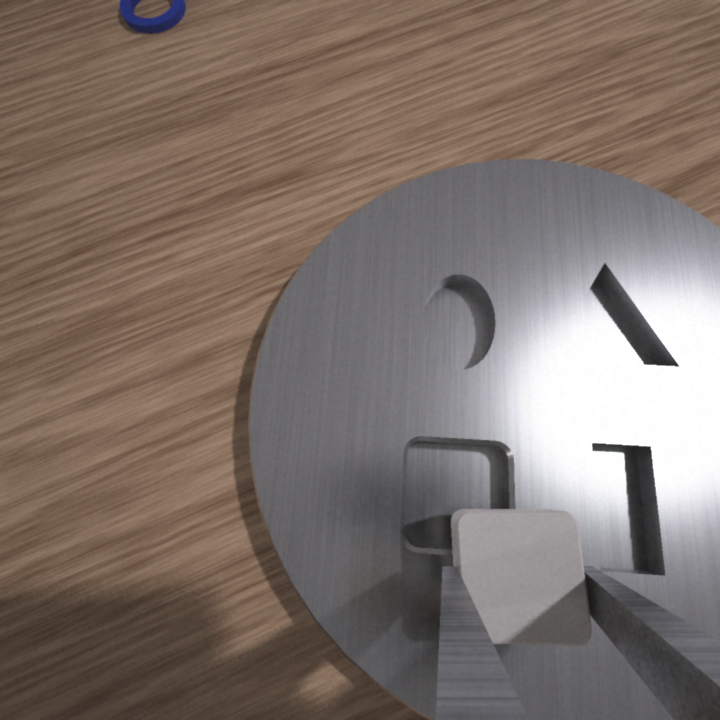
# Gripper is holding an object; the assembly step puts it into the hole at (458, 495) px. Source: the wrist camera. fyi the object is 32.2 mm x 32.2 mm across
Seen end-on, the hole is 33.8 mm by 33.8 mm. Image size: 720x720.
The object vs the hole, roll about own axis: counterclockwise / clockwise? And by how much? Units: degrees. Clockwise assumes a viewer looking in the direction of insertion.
counterclockwise, 4°
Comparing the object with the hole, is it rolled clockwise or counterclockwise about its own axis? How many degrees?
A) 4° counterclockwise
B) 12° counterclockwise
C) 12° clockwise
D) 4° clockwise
A
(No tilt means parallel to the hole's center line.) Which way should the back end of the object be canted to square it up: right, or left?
It should be canted right.
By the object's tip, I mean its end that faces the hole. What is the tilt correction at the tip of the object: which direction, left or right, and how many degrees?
Left, 5°
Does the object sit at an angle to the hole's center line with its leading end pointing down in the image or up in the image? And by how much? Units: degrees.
down, 1°
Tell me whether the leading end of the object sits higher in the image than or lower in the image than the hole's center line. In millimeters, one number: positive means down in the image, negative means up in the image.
20.3
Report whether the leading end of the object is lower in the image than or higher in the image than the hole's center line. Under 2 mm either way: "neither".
lower
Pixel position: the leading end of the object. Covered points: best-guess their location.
(506, 563)
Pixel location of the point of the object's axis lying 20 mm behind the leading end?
(519, 574)
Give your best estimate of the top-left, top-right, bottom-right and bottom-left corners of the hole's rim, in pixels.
(408, 439), (509, 445), (511, 554), (404, 547)
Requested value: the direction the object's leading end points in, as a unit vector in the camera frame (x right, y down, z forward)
[0.11, 0.29, 0.95]
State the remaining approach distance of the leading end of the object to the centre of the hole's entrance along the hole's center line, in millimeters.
Hard to tell from nearly end-on: probably 0 to 13 mm. A look from the side would help.
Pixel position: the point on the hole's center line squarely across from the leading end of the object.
(459, 495)
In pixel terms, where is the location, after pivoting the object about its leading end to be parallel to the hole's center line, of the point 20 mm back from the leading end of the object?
(526, 575)
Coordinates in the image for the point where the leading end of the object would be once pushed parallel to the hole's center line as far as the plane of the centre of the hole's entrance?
(504, 563)
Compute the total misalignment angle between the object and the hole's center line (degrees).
5°
